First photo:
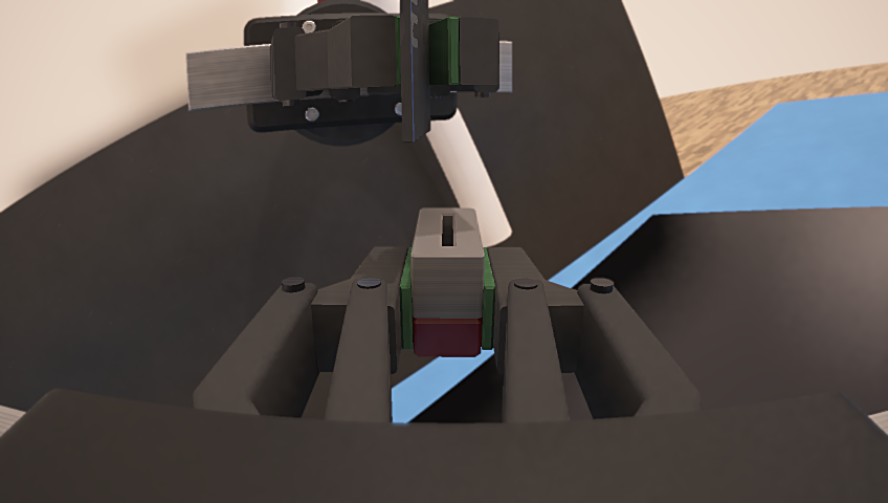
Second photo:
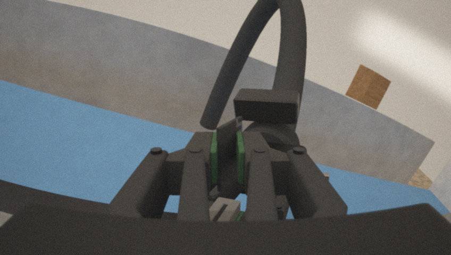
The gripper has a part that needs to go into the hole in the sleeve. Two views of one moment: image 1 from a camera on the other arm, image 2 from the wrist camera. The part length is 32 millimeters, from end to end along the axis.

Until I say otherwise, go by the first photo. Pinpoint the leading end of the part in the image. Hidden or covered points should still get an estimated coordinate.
(418, 136)

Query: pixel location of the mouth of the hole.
(447, 228)

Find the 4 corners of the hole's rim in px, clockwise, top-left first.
(442, 213), (452, 213), (453, 245), (441, 245)

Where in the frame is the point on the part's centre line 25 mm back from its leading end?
(416, 21)

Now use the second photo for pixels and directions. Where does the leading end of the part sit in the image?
(230, 181)

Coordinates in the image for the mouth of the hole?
(218, 214)

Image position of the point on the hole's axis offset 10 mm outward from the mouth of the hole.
(218, 199)

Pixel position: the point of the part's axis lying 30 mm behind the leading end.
(230, 125)

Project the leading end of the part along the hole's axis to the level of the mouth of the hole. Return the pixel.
(230, 215)

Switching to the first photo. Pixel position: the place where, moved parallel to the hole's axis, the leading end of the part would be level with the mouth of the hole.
(419, 229)

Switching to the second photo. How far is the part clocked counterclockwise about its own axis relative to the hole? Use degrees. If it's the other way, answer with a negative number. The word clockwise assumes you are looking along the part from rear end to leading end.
-6

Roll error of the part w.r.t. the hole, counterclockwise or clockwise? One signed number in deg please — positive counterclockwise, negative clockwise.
-6

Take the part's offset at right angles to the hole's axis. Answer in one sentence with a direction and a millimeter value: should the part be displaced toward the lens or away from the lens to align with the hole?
It should be displaced 1.0 mm away from the lens.

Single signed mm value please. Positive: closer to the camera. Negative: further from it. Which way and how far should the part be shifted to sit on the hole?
-1.0

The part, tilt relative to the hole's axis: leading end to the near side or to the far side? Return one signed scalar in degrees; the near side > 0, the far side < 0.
-1

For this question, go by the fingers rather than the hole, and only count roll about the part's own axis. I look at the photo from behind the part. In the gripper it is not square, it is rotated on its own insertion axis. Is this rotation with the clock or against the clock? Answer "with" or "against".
with

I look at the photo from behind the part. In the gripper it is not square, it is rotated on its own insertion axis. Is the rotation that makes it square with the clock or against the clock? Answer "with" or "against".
against

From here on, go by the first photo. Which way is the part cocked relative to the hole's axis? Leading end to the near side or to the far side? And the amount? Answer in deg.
near side, 1°
